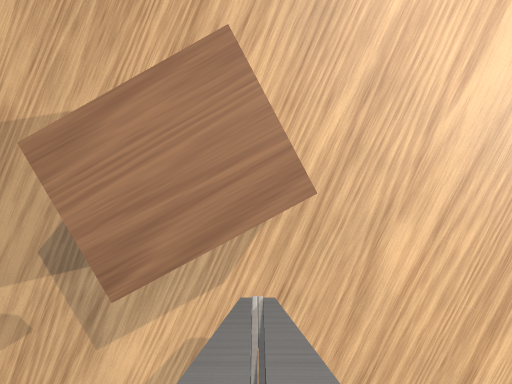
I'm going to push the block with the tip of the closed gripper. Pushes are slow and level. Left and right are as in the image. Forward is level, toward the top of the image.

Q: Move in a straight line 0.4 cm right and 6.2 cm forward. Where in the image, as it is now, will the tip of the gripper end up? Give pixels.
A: (269, 106)

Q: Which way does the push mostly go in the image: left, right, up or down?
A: up

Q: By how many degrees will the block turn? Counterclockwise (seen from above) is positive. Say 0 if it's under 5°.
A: 41

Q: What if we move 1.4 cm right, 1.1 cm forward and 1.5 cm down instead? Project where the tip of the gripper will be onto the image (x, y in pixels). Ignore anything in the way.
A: (297, 259)

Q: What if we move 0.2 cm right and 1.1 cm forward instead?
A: (262, 273)
